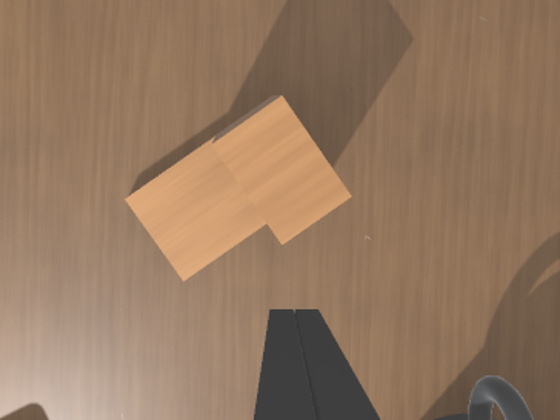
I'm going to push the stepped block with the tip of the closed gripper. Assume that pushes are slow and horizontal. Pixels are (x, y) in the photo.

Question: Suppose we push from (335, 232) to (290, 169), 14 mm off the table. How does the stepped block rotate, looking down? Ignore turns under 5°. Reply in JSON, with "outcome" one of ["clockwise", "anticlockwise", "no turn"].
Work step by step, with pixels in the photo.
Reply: In the photo, it goes mostly up.
The center of mass is at (258, 172).
The push's line passes right of the center of mass.
Pushing up, right of the center of mass, turns it counterclockwise.
Answer: {"outcome": "anticlockwise"}
